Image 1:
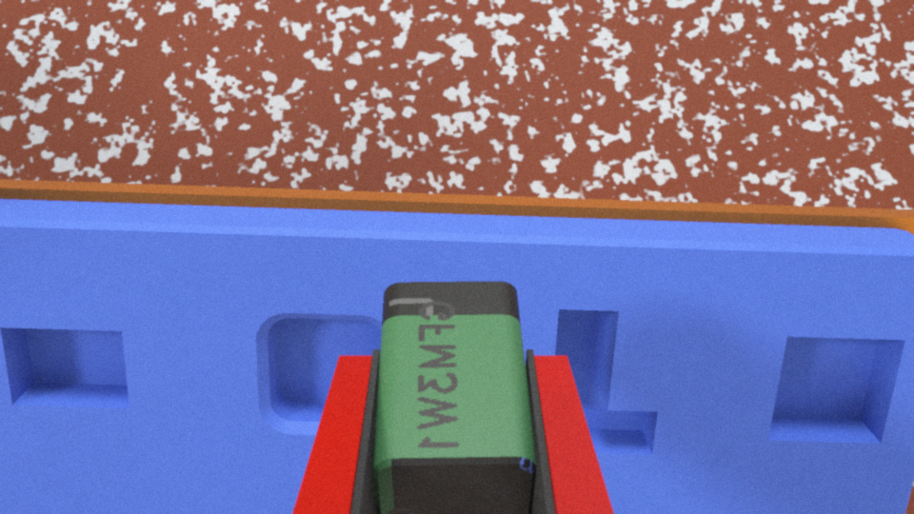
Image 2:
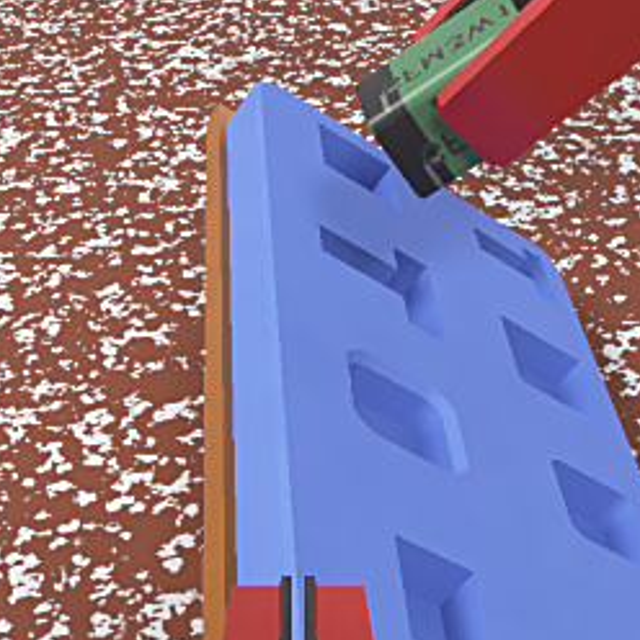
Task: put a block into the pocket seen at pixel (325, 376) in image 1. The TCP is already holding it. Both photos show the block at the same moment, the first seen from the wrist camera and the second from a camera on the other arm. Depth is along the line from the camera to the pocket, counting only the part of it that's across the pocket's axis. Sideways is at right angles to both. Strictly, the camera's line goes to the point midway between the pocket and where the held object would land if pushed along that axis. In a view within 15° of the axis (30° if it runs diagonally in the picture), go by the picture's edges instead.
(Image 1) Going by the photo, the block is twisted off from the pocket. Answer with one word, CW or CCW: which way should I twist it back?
CW
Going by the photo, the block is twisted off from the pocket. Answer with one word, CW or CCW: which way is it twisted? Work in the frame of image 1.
CCW
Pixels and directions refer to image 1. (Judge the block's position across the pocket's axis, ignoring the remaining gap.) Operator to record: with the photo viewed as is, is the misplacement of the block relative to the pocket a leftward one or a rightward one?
Rightward
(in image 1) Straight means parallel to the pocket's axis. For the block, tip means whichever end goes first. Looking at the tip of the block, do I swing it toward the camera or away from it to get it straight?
Away
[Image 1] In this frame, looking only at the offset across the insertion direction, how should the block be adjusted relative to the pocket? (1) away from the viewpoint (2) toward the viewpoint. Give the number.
1
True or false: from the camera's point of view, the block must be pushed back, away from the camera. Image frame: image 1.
True
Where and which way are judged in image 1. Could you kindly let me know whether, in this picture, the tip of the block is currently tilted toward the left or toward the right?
The tip is tilted toward the left.
